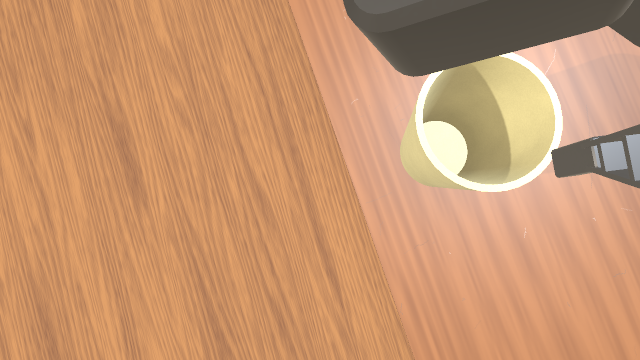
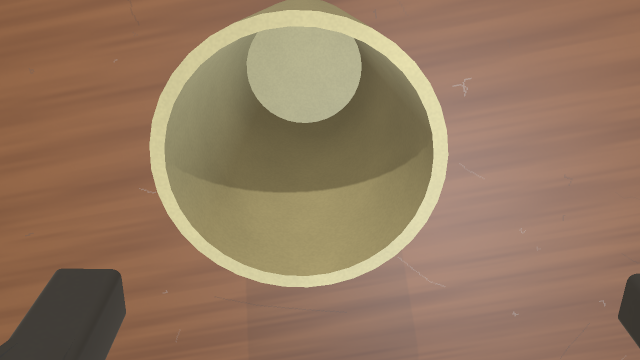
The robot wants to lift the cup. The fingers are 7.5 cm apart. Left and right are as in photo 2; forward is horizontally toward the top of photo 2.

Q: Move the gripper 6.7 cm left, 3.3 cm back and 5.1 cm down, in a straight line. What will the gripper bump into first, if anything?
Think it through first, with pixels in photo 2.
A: Path of the gripper's tip: (374, 294) to (78, 290)
Height above the table: 15.5 cm to 10.4 cm
Nothing is in the way.
Answer: Nothing

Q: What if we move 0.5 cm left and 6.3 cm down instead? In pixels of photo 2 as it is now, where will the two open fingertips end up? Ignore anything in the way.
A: (174, 143) and (482, 146)

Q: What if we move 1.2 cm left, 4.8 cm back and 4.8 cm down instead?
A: (152, 345) and (449, 347)

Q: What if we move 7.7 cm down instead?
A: (205, 124) and (490, 128)

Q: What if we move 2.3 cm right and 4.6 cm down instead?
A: (286, 170) and (628, 174)

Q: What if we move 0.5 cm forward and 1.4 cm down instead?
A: (144, 220) and (588, 225)
